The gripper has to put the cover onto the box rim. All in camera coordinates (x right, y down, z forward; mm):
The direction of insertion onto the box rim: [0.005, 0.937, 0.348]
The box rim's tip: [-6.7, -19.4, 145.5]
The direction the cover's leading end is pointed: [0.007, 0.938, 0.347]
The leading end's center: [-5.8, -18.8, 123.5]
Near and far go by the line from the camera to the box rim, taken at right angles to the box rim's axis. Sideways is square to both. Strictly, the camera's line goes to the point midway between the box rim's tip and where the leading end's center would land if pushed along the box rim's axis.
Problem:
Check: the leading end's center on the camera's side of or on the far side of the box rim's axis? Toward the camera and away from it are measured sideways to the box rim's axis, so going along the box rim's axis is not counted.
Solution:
Camera's side
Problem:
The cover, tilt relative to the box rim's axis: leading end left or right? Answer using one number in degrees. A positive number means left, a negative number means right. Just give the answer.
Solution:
0
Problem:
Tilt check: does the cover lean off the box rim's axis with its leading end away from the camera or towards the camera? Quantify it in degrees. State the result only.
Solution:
0°
